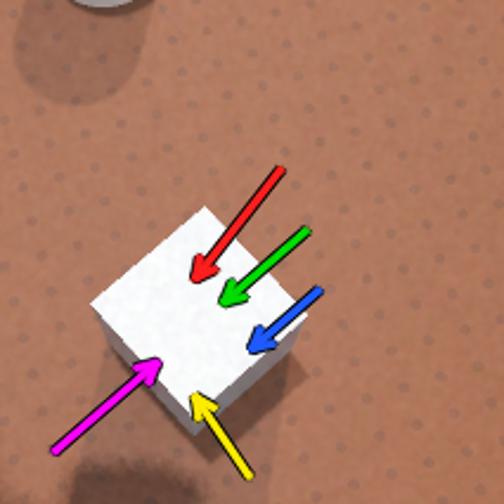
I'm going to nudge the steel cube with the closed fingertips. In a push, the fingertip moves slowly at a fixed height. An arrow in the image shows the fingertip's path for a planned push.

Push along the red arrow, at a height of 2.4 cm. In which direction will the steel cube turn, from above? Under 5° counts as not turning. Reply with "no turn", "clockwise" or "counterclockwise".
counterclockwise
